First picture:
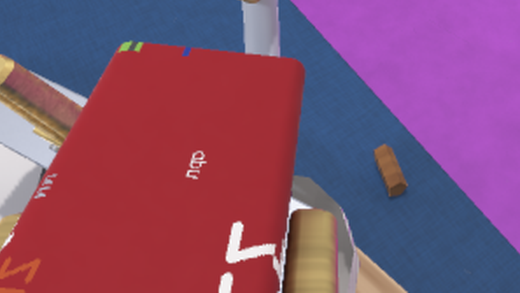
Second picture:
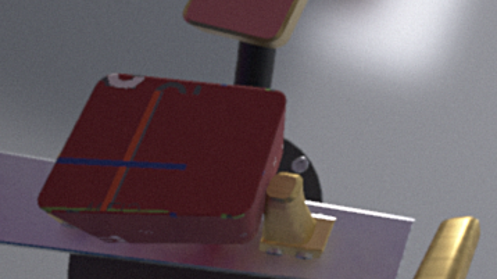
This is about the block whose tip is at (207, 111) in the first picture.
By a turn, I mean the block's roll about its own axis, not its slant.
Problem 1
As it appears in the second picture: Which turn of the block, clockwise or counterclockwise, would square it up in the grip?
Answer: Clockwise
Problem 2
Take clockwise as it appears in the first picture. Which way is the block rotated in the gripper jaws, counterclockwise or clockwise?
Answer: Clockwise
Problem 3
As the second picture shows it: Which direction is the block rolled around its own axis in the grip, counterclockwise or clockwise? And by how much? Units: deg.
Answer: 7° counterclockwise
